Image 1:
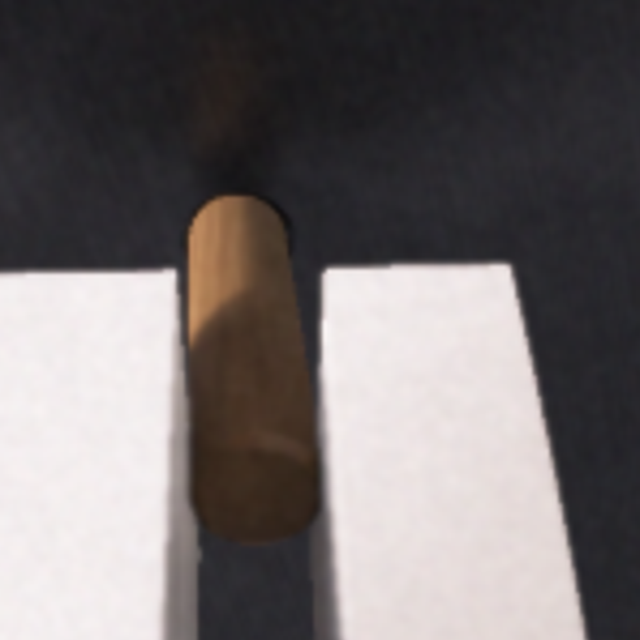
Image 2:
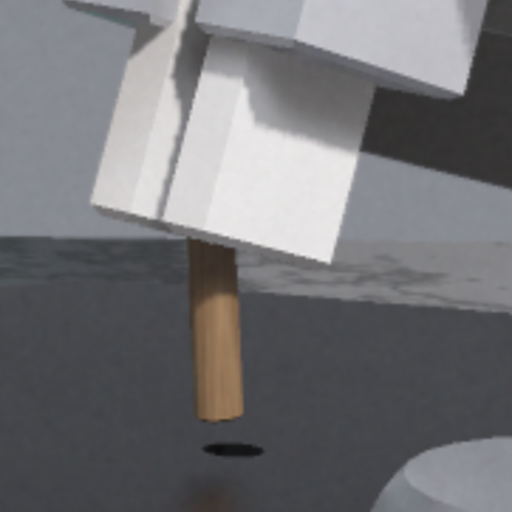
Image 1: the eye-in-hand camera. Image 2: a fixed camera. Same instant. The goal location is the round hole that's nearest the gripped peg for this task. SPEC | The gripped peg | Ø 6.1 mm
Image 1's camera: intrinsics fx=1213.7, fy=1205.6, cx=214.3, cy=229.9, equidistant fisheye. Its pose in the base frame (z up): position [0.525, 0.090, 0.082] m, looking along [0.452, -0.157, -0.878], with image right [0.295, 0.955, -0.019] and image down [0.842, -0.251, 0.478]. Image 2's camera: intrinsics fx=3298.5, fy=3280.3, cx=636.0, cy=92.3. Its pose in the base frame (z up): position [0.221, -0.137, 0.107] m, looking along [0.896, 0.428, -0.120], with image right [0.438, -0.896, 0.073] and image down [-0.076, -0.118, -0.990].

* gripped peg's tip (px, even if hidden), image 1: (237, 236)
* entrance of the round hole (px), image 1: (239, 240)
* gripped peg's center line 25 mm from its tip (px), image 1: (254, 450)
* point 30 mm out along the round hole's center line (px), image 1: (237, 544)
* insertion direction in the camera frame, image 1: [0.02, -0.48, 0.88]
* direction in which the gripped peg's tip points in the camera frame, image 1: [-0.01, -0.39, 0.92]
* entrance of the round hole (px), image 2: (233, 450)
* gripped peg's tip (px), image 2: (218, 417)
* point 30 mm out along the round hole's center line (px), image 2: (247, 213)
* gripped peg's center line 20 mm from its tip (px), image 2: (211, 260)
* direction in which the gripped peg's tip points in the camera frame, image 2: [0.02, 0.98, 0.17]
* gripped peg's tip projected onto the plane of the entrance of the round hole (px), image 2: (216, 453)
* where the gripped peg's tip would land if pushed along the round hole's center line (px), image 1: (237, 203)
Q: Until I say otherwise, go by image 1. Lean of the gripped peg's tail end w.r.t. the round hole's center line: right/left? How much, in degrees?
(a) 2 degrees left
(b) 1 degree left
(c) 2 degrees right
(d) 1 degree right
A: c
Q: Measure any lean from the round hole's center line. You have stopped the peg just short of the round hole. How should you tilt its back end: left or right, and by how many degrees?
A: Left, 2°
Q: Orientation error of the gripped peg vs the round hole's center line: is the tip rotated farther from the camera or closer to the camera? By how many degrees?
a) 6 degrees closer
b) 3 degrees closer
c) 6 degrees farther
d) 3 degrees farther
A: c
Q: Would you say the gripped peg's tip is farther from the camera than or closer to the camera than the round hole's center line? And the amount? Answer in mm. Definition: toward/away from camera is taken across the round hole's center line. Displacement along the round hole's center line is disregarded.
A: closer, 3 mm
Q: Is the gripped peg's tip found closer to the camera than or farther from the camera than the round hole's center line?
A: closer
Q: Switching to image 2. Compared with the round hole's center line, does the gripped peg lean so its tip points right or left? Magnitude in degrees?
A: right, 6 degrees
